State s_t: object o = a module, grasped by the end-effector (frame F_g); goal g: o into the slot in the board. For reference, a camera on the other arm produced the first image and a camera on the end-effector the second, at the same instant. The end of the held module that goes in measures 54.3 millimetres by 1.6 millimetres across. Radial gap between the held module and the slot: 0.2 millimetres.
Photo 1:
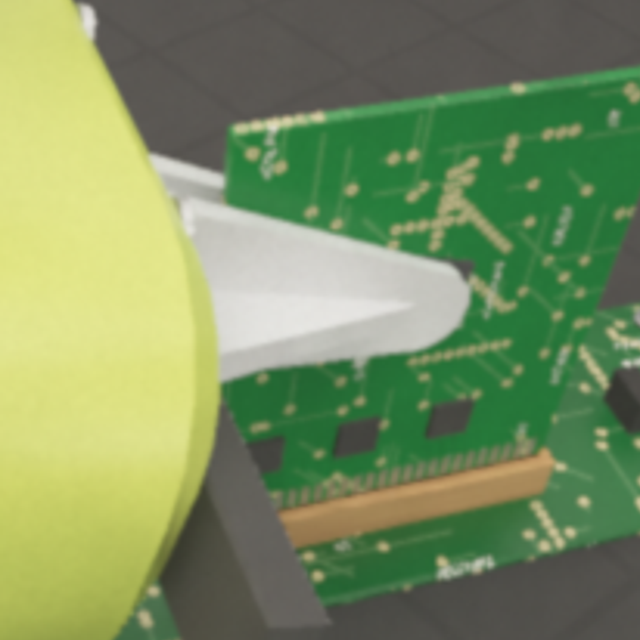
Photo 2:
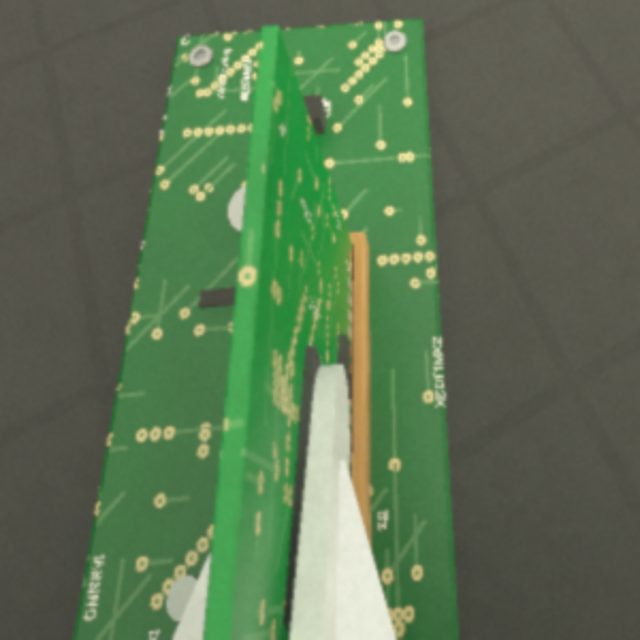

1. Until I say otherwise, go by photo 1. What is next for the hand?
It's lined up and straight, so guide it straight in.
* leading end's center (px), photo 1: (372, 485)
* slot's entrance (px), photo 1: (372, 487)
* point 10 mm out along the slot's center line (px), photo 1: (383, 439)
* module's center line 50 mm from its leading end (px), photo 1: (441, 202)
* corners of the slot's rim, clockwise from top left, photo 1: (195, 519), (532, 447), (538, 456), (199, 529)
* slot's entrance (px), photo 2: (344, 467)
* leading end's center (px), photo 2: (344, 467)
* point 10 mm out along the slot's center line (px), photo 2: (335, 458)
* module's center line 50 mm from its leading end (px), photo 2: (275, 404)
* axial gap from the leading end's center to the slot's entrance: 0.3 mm
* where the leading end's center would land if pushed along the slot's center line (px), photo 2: (344, 467)
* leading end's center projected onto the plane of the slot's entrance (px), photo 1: (372, 486)
